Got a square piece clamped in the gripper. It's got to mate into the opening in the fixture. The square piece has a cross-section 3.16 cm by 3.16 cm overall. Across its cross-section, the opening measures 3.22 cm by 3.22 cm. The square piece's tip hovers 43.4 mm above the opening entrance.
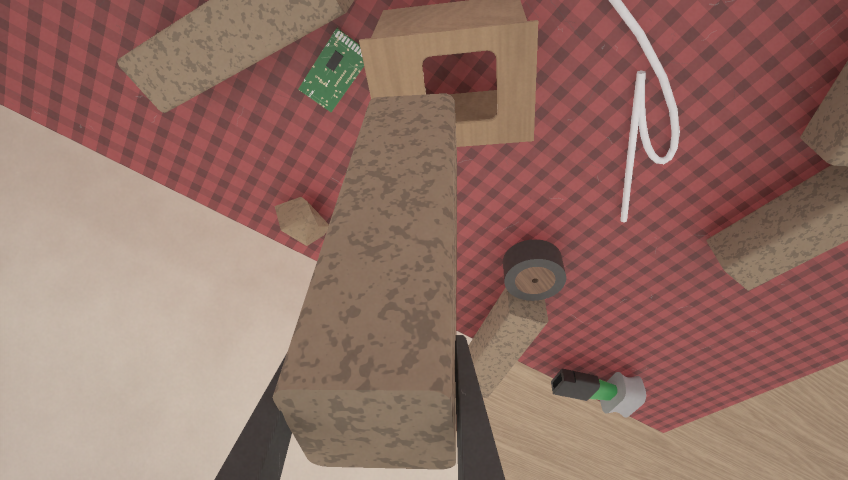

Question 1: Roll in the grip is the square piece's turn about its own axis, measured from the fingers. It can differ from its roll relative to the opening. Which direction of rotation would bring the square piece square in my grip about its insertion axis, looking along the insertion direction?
Clockwise
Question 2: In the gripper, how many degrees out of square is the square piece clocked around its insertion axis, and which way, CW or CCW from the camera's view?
5° CCW
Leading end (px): (414, 134)
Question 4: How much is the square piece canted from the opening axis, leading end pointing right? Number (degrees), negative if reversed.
0
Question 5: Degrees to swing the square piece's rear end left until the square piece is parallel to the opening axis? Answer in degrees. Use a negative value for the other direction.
0
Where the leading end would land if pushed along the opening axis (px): (422, 87)
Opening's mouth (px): (460, 90)
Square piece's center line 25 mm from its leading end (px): (409, 171)
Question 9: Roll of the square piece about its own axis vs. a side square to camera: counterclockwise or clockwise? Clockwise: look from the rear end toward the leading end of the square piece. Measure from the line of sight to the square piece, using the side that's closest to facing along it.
Counterclockwise
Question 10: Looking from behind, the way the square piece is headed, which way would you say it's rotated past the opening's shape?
Clockwise.
